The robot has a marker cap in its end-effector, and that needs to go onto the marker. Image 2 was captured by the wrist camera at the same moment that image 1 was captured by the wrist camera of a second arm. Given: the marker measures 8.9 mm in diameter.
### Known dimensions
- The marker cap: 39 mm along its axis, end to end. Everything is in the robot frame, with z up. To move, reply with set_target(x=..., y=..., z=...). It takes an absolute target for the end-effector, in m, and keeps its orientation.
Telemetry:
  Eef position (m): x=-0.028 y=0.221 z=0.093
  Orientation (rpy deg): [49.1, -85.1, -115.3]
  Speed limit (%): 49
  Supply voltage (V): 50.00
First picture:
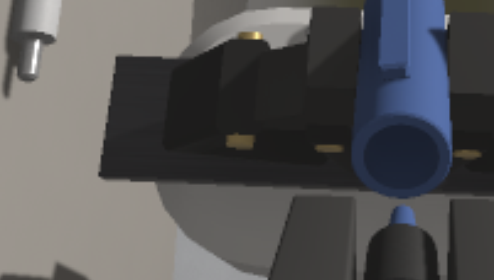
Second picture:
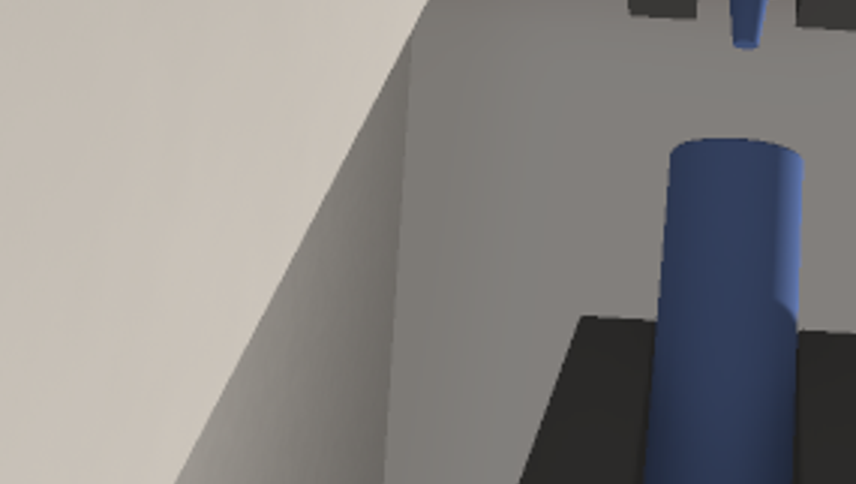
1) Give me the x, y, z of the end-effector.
x=-0.028 y=0.221 z=0.093

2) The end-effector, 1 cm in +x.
set_target(x=-0.018, y=0.221, z=0.093)
